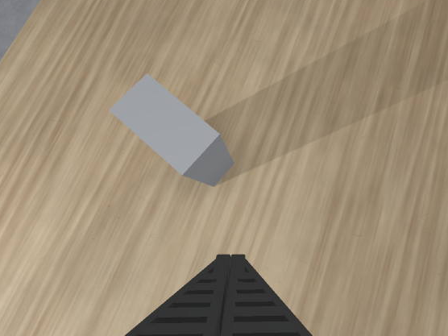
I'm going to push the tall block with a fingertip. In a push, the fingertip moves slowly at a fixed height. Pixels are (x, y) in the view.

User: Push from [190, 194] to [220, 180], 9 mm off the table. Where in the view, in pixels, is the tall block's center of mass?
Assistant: [188, 144]

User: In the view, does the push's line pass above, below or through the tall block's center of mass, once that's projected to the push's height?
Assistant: Below it

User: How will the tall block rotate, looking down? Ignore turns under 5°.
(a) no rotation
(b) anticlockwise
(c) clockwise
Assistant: b
